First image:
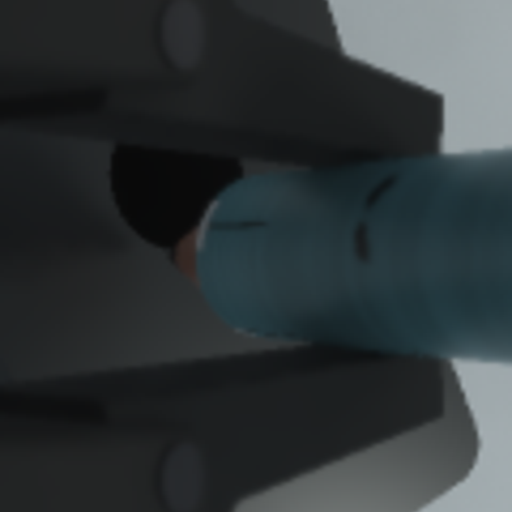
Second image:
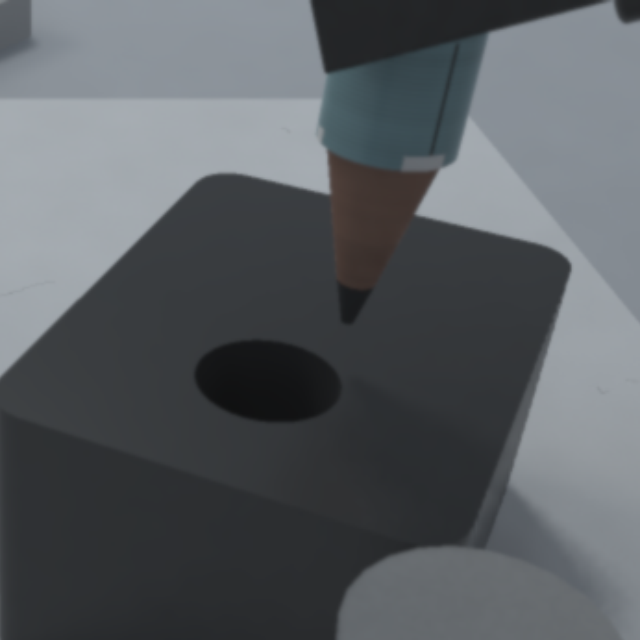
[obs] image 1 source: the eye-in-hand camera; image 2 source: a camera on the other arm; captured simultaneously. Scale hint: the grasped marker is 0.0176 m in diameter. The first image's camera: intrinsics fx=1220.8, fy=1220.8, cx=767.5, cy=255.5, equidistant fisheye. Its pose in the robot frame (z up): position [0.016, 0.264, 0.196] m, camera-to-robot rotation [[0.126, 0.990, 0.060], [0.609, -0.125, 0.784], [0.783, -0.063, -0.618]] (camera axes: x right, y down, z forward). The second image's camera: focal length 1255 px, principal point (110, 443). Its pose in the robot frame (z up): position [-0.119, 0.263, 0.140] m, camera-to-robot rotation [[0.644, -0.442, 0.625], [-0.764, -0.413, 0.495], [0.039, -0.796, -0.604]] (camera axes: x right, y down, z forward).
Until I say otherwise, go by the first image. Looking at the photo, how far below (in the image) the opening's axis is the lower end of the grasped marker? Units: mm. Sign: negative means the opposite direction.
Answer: +10
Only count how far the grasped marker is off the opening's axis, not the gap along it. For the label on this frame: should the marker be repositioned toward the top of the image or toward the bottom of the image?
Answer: Top
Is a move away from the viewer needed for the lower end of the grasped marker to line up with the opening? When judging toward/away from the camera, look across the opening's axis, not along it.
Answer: Yes
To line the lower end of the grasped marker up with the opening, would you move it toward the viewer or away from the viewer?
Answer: Away
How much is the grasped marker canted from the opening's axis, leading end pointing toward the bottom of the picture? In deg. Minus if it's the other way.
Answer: -3
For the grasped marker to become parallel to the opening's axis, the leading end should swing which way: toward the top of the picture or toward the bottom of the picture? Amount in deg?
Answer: 3° down
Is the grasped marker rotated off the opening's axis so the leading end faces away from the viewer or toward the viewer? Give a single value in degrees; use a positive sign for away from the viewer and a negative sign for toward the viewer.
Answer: +1
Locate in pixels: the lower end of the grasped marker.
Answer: (174, 256)
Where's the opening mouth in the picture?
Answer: (178, 175)
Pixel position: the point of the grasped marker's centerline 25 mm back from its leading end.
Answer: (266, 256)
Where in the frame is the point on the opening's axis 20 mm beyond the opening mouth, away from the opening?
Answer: (245, 155)
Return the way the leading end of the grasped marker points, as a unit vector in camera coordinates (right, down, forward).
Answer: [-0.78, 0.00, 0.62]
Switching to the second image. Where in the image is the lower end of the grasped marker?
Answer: (347, 321)
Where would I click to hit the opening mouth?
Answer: (267, 379)
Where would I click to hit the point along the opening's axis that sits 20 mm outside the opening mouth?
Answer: (286, 247)
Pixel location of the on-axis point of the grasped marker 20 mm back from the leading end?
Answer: (377, 182)
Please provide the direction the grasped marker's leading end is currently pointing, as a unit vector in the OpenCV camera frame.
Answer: [-0.08, 0.82, 0.57]
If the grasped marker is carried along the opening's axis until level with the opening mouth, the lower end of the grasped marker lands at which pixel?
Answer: (340, 362)
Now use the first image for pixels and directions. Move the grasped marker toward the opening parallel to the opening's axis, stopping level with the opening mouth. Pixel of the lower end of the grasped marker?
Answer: (154, 259)
